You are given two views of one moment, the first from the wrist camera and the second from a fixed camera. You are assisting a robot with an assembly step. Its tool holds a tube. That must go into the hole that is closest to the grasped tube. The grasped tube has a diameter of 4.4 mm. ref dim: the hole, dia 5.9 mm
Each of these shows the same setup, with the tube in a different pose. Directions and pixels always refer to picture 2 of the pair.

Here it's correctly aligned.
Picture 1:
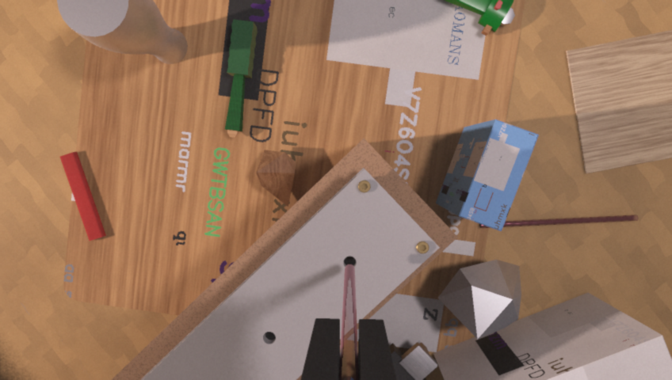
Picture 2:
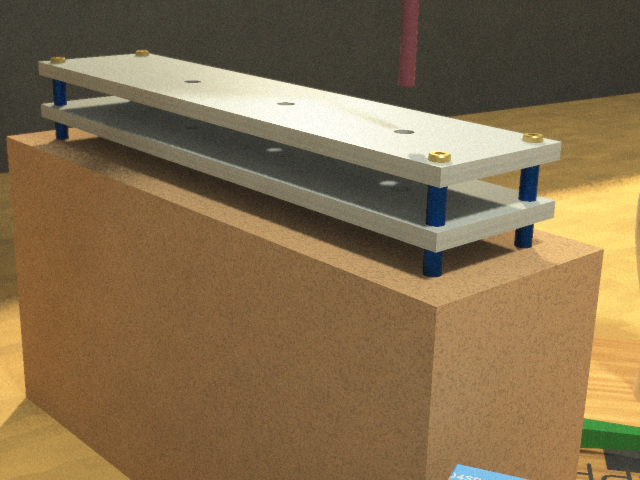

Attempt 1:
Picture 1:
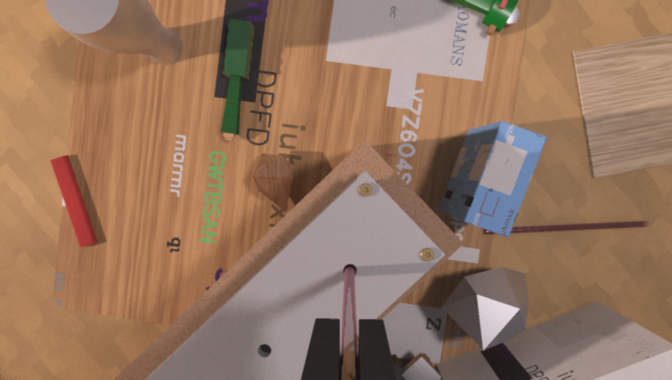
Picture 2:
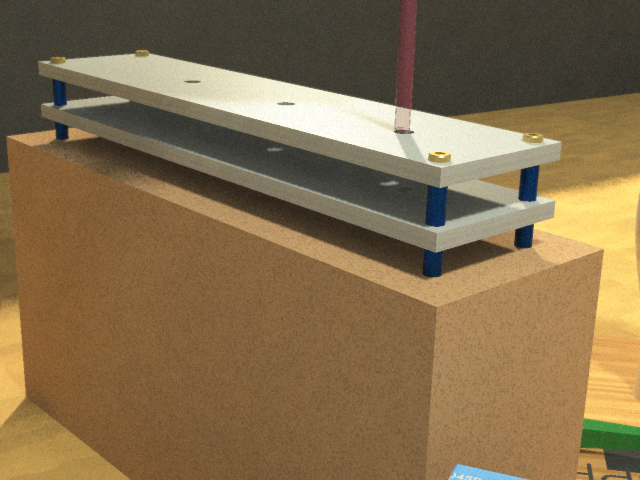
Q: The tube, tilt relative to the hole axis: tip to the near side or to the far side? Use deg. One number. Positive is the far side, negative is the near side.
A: 0
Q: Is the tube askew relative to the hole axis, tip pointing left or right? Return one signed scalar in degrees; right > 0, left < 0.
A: 0
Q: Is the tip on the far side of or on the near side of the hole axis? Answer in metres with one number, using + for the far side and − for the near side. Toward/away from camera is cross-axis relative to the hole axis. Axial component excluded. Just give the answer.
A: +0.0002
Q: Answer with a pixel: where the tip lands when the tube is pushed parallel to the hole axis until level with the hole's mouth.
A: (402, 131)
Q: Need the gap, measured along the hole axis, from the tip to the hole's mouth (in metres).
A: 0.0007 m

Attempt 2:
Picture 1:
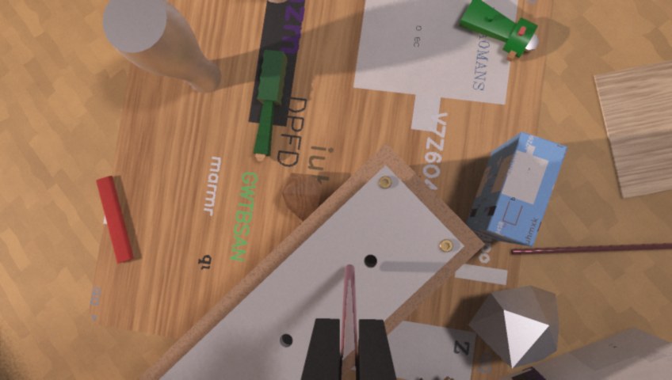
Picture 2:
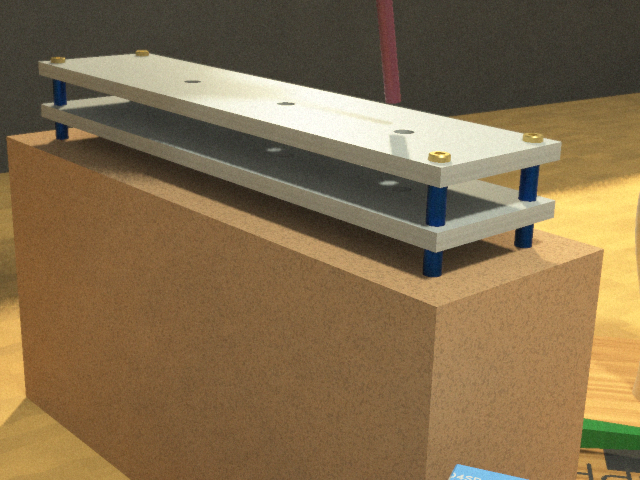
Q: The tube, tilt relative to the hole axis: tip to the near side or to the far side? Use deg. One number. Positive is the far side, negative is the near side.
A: +4
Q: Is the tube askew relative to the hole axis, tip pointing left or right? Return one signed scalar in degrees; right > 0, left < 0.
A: +8
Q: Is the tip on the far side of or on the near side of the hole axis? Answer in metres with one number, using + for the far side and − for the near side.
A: +0.0084
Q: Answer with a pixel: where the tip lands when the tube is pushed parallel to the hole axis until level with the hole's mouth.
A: (392, 125)
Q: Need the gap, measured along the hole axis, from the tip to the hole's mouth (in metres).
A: 0.0068 m
